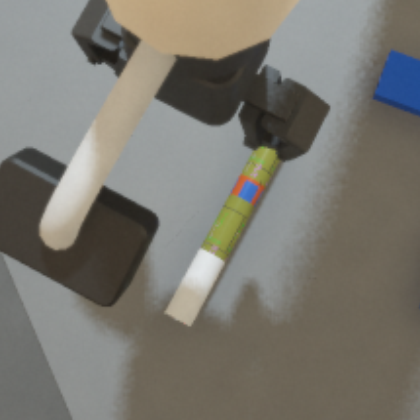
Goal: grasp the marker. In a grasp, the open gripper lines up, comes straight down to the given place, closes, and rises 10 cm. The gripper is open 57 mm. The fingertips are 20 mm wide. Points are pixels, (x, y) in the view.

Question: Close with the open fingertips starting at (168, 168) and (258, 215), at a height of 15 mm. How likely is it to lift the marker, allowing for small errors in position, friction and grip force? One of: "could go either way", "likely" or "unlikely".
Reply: unlikely
